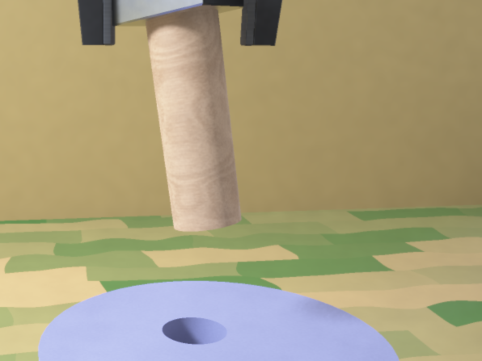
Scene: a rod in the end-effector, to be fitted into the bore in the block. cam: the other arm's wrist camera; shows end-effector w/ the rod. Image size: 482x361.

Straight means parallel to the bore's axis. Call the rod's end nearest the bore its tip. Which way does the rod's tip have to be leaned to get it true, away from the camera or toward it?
Away

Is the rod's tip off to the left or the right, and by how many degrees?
The right, 9°

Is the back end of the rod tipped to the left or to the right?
left

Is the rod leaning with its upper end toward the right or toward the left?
Its upper end is leaning toward the left.

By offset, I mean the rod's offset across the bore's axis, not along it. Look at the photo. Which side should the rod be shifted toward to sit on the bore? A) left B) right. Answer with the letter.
A

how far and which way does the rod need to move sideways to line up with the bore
2.8 mm left

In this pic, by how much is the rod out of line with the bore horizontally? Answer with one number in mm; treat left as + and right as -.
-2.8 mm
